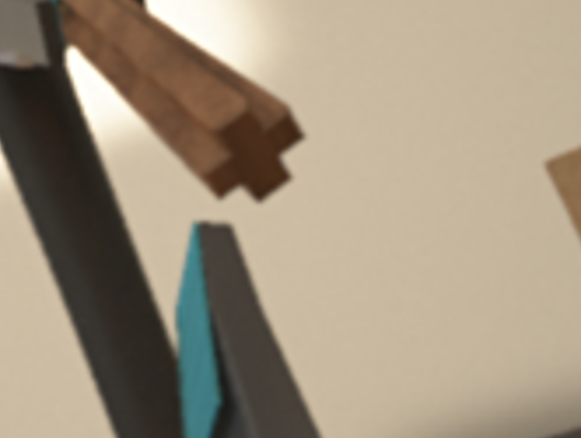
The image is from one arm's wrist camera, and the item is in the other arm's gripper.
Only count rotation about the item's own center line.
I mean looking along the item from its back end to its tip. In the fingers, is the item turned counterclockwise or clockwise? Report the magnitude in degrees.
24° clockwise
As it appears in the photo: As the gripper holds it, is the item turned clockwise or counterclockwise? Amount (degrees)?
24° counterclockwise
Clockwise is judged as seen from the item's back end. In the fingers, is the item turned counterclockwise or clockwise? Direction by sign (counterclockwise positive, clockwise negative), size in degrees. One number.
-24
